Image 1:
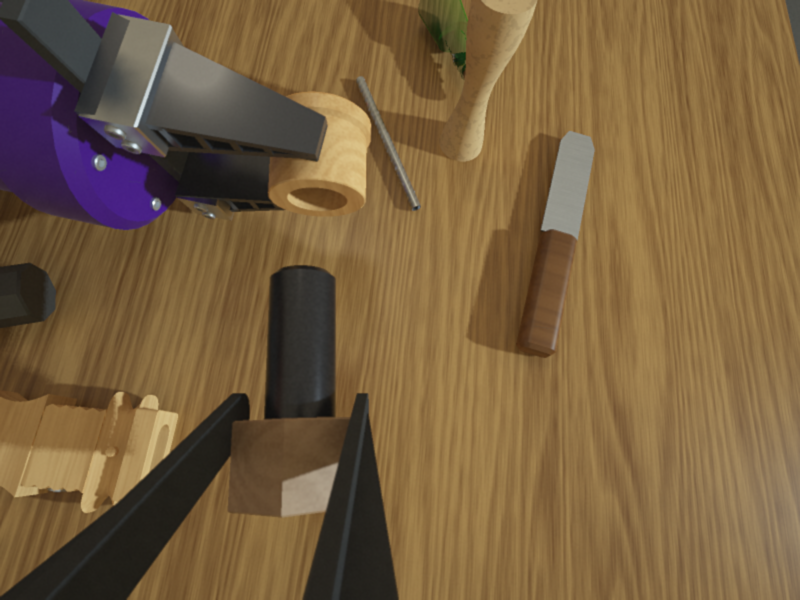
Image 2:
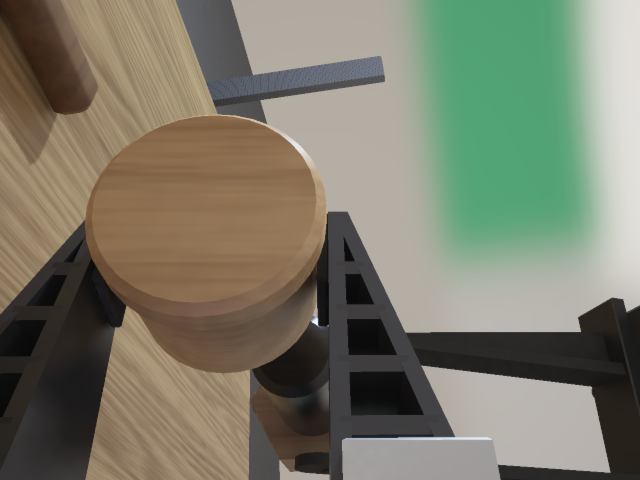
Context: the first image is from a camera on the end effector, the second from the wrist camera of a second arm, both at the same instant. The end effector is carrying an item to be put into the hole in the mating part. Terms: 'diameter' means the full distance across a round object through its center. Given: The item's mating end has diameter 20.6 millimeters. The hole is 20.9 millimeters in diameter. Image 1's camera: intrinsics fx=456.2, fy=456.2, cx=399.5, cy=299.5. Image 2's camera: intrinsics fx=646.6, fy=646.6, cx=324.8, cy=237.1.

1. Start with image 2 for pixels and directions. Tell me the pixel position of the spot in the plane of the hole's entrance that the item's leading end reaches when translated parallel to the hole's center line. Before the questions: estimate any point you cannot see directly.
[286, 296]
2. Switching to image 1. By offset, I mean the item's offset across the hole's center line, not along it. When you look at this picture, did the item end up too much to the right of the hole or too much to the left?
left
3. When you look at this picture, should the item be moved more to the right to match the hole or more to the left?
right
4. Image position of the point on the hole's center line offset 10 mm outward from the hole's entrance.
[316, 226]
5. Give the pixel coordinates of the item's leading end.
[303, 273]
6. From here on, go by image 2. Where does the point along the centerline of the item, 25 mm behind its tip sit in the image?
[305, 381]
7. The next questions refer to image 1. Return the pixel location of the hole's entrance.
[317, 199]
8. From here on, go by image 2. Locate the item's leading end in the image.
[292, 351]
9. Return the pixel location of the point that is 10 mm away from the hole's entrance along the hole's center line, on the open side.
[236, 310]
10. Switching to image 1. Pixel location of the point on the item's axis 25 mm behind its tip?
[301, 351]
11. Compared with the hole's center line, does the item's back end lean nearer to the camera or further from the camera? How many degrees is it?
5.3° nearer
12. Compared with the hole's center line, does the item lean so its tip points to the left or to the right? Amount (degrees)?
1.0° left
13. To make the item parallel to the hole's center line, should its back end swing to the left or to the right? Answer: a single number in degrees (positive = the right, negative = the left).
-1.0
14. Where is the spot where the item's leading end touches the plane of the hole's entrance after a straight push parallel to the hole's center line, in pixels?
[306, 187]
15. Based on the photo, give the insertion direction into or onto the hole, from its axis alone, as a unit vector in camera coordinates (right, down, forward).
[0.00, -0.98, 0.18]
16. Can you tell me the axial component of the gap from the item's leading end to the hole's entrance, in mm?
29.4
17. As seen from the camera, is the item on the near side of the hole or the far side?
near
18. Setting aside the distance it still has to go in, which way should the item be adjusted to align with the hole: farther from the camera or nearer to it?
Farther
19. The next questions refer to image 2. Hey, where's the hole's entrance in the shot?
[230, 289]
